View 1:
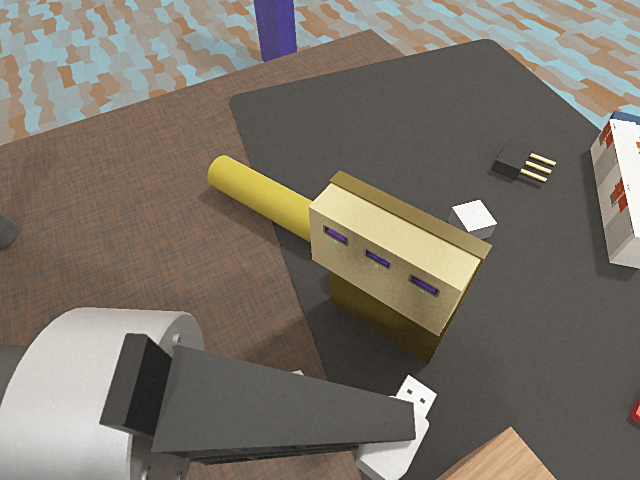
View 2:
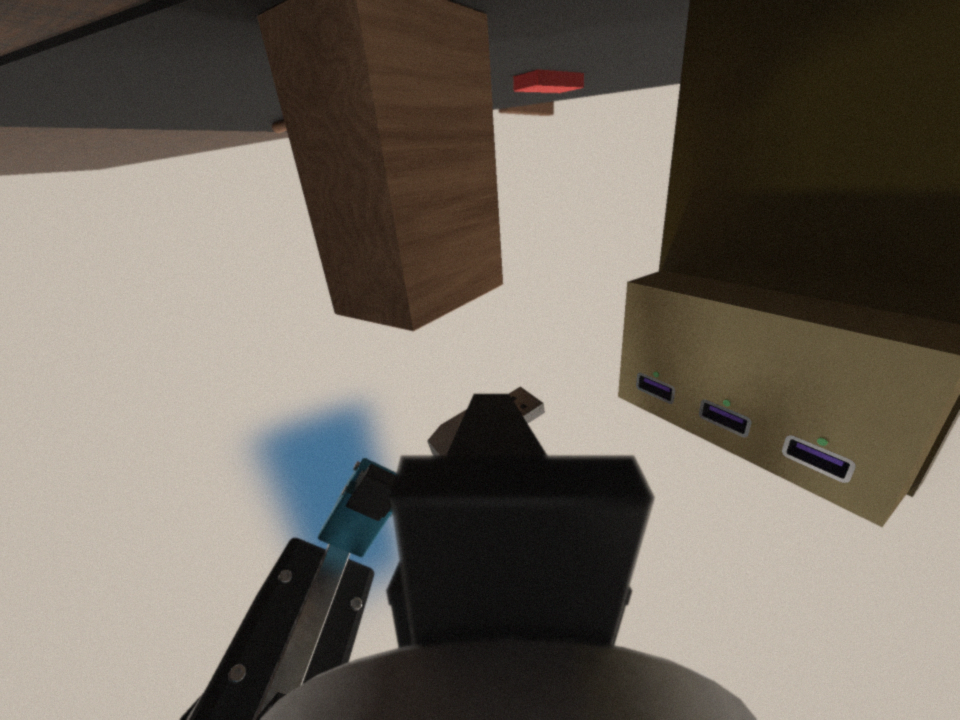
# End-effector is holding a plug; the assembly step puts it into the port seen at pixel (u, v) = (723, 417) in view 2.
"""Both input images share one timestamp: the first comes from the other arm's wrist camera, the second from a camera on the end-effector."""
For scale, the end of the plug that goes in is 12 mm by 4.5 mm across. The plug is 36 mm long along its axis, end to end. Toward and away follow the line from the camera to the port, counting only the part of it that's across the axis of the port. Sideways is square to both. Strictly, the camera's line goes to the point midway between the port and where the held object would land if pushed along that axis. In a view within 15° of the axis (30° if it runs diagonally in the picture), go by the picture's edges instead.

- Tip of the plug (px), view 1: [420, 386]
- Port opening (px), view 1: [377, 259]
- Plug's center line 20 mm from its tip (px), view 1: [396, 431]
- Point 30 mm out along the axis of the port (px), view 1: [339, 308]
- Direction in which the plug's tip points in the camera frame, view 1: [0.58, -0.55, 0.61]
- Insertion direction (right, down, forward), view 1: [0.60, -0.65, 0.47]
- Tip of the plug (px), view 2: [532, 398]
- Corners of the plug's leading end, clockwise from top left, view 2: [520, 385], [544, 402], [545, 412], [522, 395]
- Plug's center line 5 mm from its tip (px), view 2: [520, 406]
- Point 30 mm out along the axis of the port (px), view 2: [660, 461]
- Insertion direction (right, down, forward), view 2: [0.83, -0.31, 0.46]
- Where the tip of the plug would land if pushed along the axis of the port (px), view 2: [610, 362]
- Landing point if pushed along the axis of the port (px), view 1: [464, 311]

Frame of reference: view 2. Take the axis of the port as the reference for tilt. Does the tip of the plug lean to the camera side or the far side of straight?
It leans to the camera side, by 8.3°.

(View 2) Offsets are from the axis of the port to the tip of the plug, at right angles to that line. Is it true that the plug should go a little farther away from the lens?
No
